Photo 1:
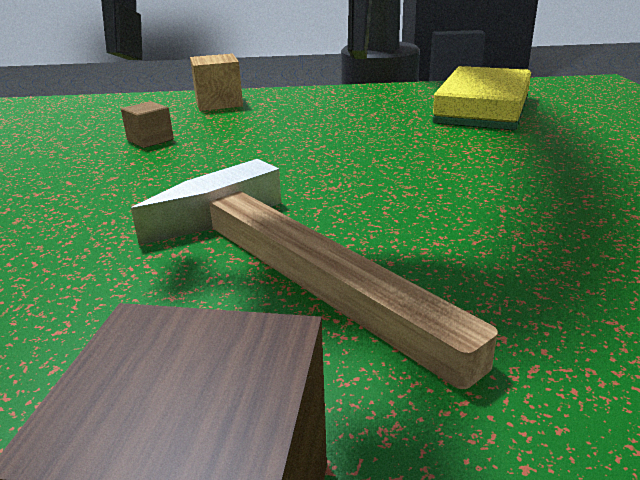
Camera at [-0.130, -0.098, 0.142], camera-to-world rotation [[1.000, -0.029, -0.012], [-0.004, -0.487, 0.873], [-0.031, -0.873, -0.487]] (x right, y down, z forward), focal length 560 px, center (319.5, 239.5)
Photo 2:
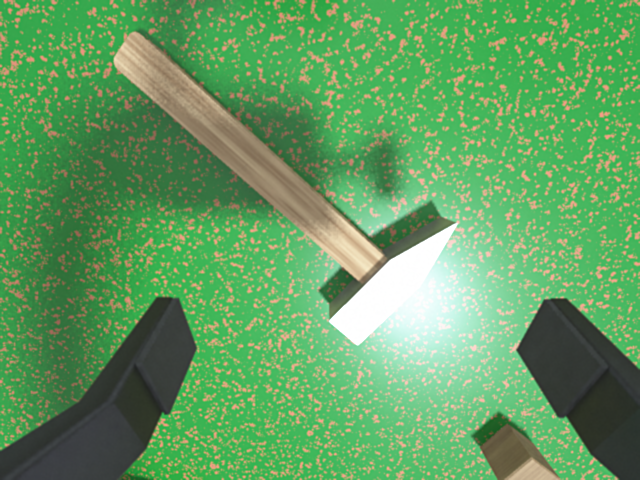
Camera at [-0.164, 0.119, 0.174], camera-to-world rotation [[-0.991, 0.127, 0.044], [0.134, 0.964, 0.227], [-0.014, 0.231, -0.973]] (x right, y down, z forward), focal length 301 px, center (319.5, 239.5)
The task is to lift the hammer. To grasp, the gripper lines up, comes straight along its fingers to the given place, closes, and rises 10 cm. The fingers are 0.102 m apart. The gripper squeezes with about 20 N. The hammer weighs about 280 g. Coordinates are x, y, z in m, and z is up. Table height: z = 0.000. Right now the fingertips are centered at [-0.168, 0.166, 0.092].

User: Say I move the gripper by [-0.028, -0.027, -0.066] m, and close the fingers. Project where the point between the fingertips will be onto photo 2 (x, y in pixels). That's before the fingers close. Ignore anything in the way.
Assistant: [394, 199]

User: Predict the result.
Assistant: The fingers miss it, and close on air.

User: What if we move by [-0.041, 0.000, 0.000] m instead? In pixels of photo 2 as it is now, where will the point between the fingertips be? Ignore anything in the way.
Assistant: [496, 308]

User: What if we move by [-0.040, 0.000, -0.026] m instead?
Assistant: [455, 277]
